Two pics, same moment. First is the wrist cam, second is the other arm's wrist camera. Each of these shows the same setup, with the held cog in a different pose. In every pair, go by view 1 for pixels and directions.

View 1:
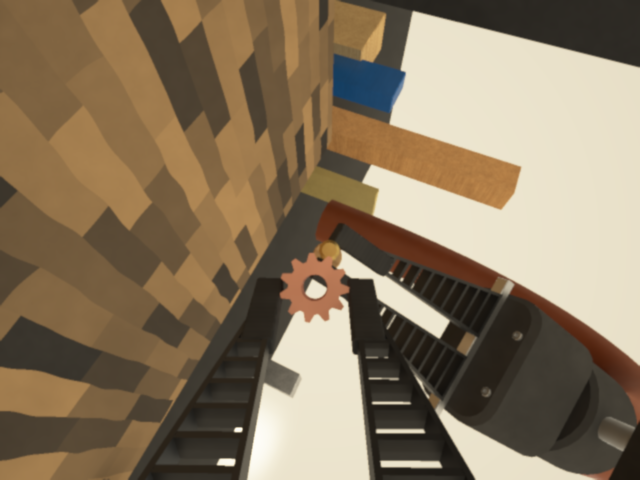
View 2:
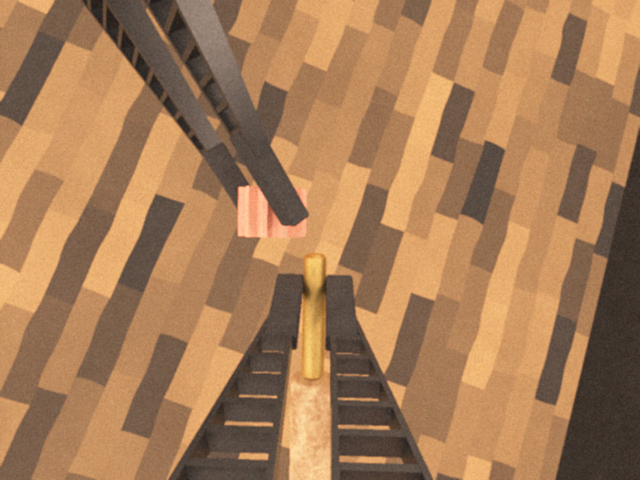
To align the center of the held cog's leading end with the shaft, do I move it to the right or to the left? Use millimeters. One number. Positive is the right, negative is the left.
6.1

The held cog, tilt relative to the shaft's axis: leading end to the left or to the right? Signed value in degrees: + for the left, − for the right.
0

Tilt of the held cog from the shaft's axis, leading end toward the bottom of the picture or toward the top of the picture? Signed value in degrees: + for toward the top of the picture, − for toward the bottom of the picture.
0

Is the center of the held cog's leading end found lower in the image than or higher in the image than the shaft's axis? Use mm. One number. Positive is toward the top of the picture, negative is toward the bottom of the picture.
-15.6

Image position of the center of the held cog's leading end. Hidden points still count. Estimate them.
(315, 286)

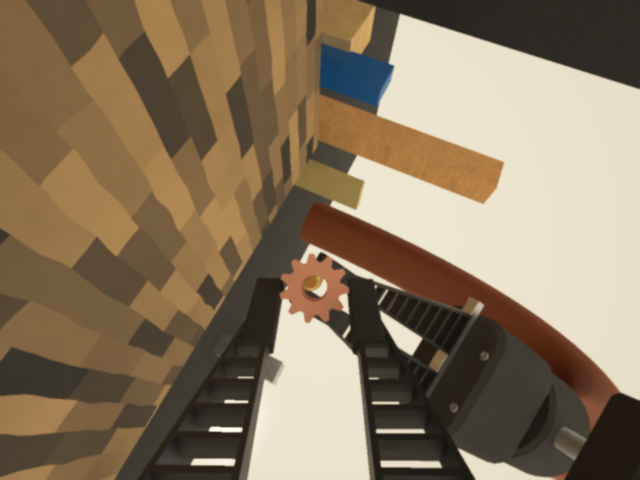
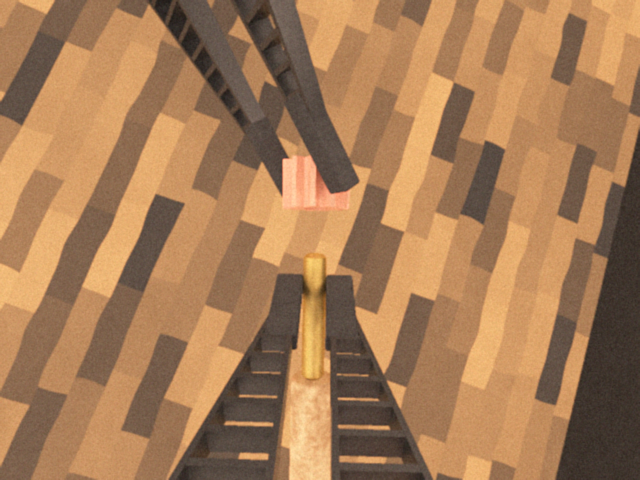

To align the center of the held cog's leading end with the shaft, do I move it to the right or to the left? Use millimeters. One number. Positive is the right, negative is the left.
-1.7

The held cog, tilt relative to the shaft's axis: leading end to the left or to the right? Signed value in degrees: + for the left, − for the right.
-3

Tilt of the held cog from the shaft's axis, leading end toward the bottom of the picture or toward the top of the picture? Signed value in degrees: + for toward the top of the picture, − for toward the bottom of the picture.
-1

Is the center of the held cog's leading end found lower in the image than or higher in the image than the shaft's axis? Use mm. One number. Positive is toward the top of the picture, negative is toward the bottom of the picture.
-1.3

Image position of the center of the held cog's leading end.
(315, 286)

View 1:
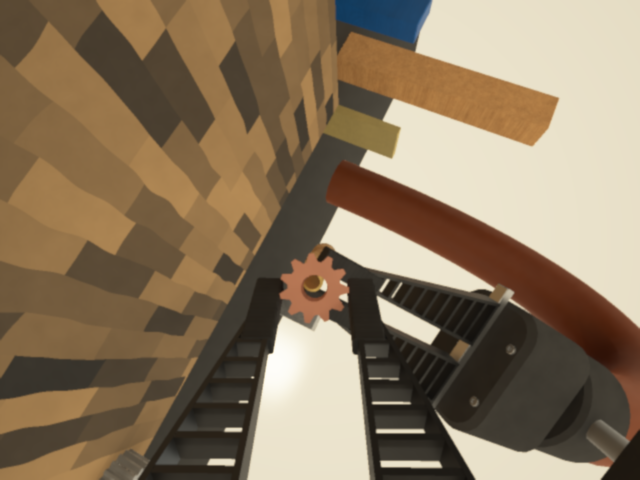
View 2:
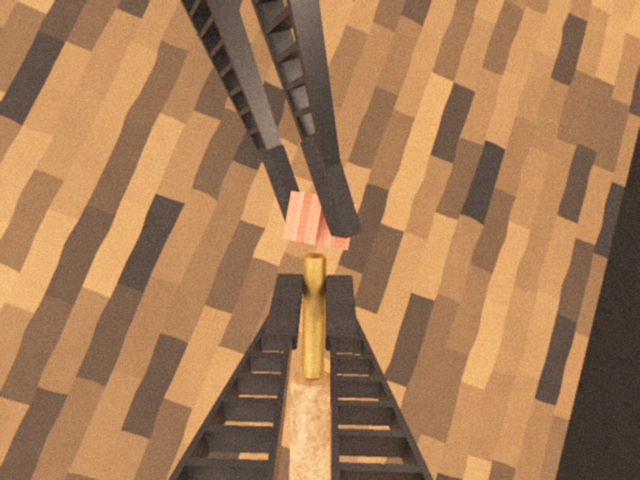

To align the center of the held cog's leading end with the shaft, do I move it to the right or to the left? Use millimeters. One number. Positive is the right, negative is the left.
-1.5

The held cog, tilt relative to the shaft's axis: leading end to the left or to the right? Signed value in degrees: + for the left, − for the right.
3

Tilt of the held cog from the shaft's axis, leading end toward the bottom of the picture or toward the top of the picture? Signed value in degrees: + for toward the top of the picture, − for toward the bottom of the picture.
-9

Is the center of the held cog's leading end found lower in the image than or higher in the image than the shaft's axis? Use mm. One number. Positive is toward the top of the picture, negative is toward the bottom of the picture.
-1.1

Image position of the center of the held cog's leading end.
(315, 286)

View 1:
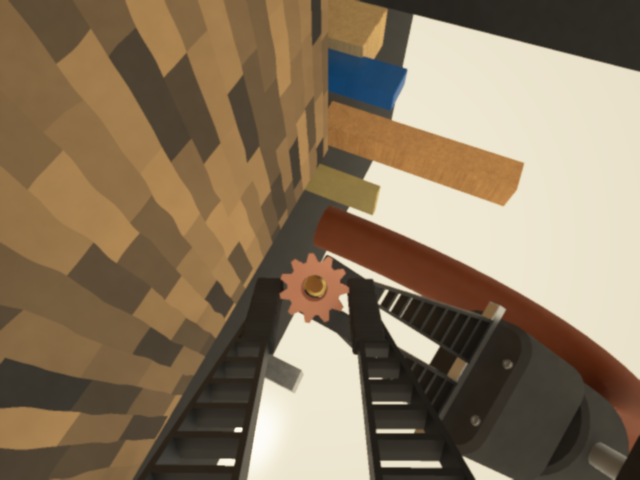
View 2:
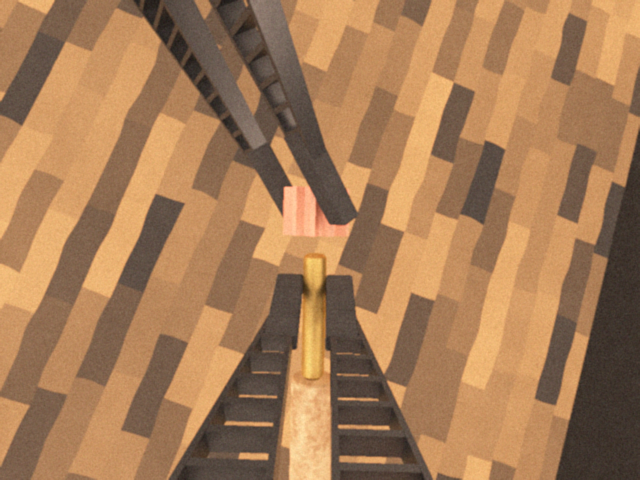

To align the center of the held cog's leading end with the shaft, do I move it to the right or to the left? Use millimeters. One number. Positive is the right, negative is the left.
0.0

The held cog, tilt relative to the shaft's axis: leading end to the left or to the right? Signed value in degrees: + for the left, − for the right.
0

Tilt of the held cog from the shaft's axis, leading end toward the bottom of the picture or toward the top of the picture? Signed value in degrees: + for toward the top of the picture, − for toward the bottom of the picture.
0

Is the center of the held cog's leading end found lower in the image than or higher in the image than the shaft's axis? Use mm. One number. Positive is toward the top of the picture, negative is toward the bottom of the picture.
0.0

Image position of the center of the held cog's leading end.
(315, 286)

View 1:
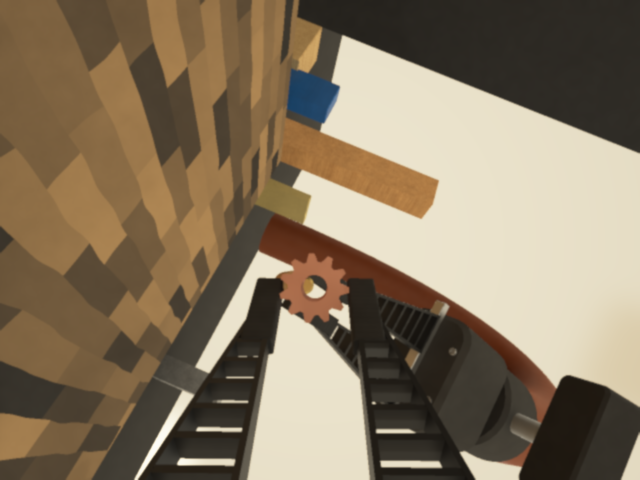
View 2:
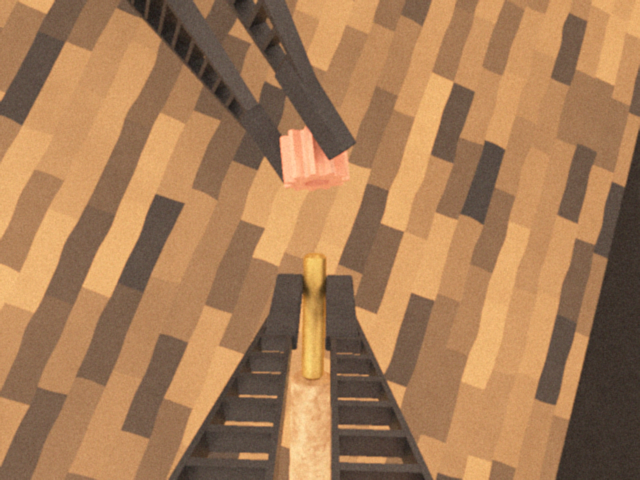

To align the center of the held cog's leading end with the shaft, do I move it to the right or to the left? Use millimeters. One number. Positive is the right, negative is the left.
0.0

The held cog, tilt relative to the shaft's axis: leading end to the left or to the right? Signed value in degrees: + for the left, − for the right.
-12

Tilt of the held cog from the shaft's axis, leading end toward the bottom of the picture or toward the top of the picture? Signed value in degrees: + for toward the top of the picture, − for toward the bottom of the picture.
1

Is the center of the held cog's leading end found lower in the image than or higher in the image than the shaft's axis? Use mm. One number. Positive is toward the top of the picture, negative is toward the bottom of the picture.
0.0

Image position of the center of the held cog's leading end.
(315, 286)

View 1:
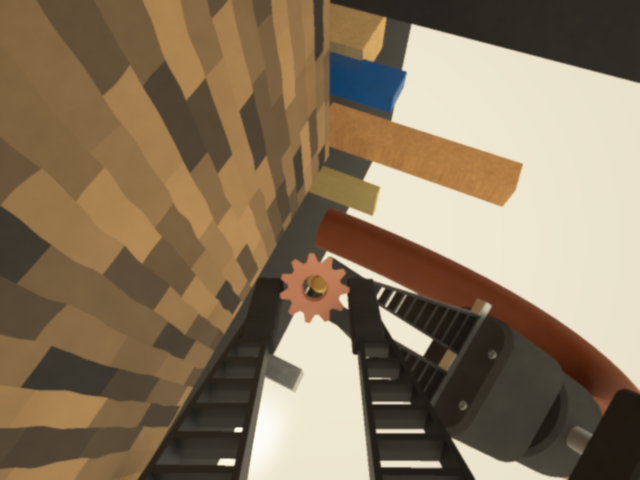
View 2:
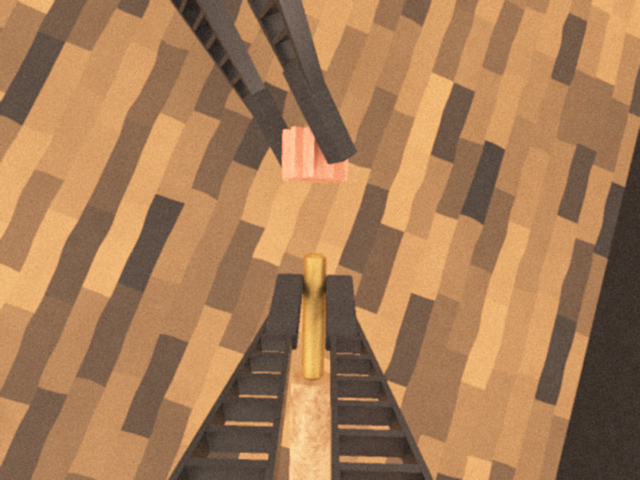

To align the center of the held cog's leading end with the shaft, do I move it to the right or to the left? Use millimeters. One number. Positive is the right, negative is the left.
1.8

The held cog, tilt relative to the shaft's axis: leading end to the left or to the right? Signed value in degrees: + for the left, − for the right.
1

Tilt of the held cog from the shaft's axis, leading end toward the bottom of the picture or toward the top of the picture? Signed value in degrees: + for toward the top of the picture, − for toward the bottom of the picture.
0

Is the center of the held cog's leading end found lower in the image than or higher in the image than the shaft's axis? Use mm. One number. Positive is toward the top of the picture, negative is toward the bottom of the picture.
-0.1

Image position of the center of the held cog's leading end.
(314, 286)
